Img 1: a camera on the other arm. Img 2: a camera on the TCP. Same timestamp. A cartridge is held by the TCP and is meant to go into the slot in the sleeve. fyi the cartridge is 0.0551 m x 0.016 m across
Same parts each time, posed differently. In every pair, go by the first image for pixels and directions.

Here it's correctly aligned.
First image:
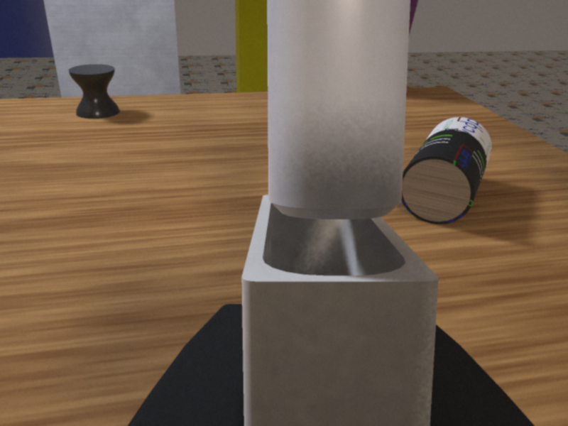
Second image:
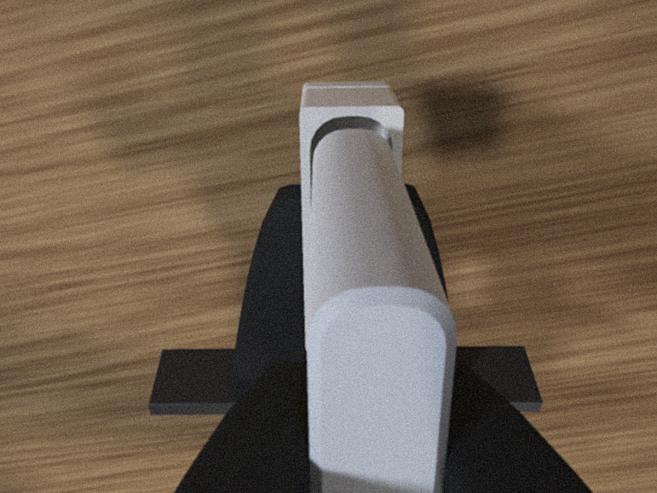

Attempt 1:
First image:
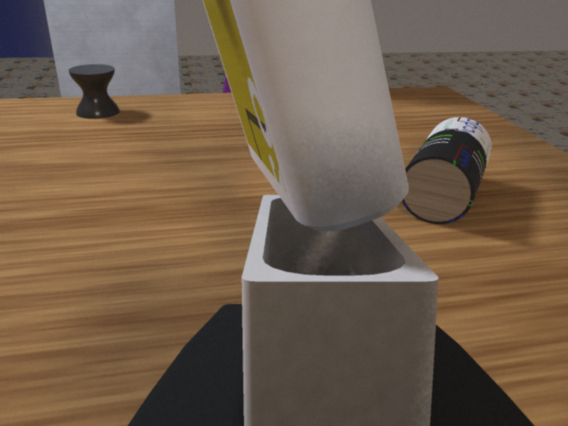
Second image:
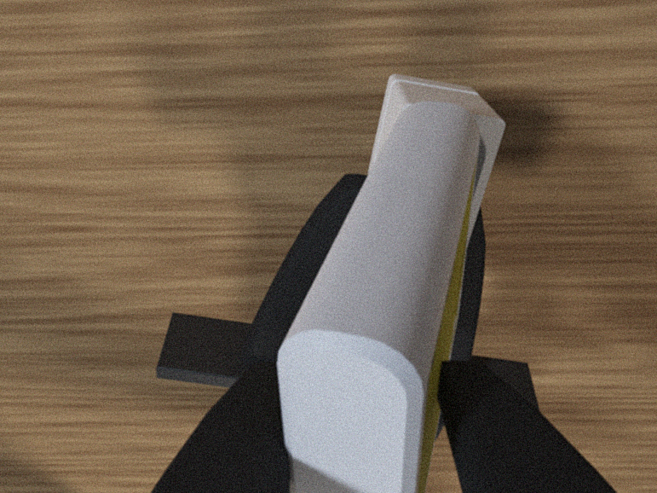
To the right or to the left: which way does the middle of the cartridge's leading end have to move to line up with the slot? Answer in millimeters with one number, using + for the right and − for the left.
1

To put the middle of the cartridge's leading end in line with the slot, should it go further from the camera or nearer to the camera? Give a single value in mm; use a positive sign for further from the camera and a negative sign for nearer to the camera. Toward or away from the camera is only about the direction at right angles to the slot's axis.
-8

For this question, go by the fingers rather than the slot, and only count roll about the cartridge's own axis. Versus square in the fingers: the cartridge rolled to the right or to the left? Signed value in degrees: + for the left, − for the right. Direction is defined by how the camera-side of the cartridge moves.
-1

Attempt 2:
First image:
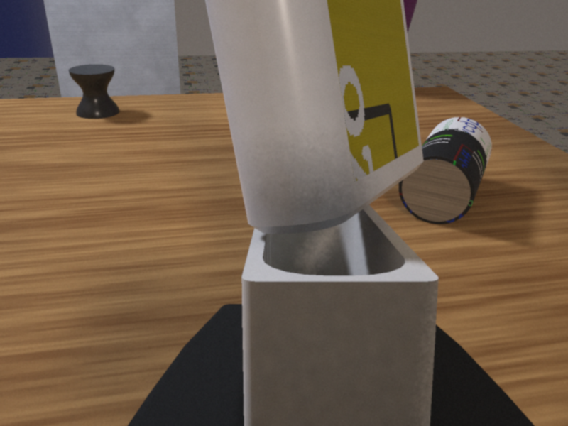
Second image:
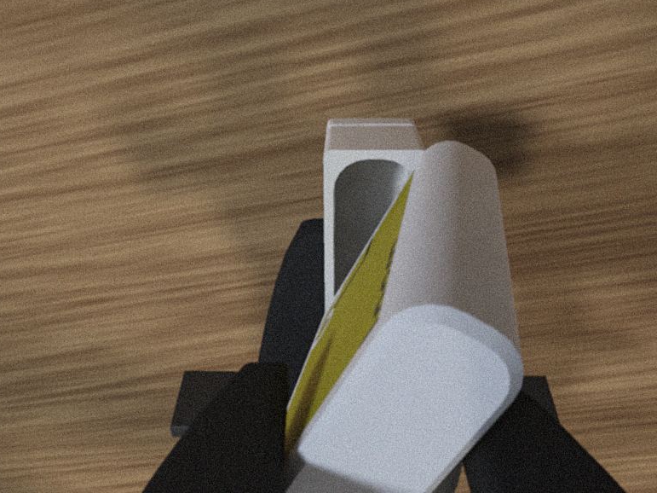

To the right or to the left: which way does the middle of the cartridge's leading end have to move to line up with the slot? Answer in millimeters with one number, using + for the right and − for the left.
-5

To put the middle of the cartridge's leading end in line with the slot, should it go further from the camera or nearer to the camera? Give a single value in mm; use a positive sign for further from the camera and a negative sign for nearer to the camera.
-9

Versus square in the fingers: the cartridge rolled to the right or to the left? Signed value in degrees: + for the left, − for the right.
27
